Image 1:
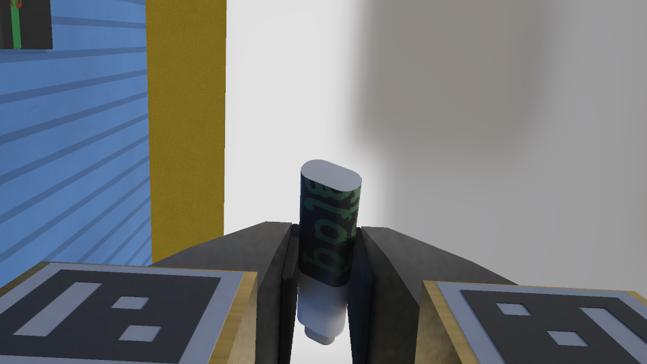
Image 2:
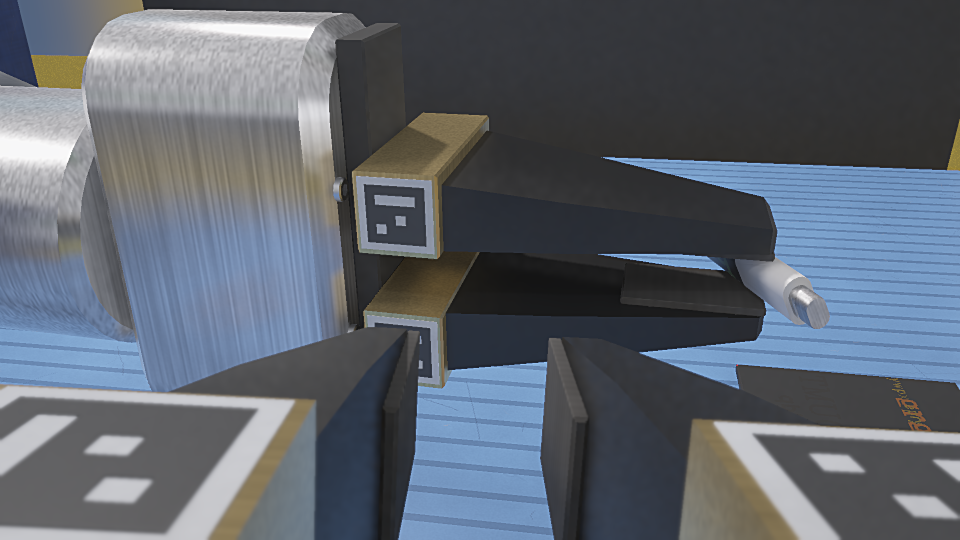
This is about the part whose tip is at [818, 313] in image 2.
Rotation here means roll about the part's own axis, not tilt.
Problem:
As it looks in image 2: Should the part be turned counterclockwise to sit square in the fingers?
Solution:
no
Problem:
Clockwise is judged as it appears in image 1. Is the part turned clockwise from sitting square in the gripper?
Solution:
yes
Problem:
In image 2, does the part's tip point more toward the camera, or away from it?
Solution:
toward
